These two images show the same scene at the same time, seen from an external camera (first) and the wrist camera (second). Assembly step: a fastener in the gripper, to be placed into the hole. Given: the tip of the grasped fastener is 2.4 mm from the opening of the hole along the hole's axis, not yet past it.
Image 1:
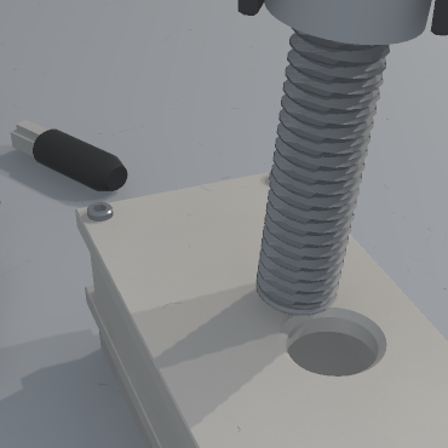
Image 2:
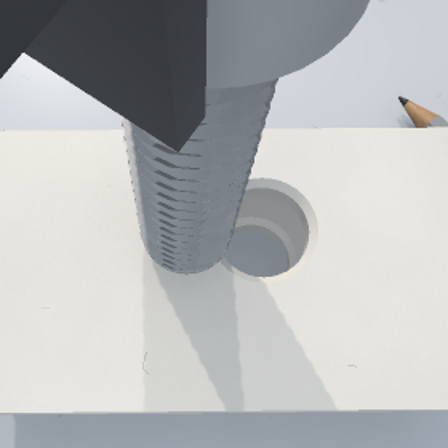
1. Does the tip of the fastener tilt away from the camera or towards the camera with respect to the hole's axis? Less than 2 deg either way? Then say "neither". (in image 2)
towards
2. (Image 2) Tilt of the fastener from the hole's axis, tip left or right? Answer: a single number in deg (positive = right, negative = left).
-2.4
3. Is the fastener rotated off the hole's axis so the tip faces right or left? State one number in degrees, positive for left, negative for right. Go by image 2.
2.4
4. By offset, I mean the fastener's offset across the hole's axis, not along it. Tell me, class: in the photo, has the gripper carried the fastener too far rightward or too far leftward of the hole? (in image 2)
It has carried it too far leftward.
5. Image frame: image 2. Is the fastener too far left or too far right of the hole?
left
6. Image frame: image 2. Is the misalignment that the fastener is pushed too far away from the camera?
No
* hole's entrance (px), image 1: x=332, y=340
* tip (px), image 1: x=295, y=291
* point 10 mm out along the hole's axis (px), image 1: x=336, y=305
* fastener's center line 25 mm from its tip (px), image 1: x=311, y=201
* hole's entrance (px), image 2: x=263, y=229
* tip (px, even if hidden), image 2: x=186, y=232
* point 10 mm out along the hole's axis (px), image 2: x=269, y=213
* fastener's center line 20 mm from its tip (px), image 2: x=189, y=190
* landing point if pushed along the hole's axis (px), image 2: x=186, y=236
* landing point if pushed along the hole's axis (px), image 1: x=295, y=299
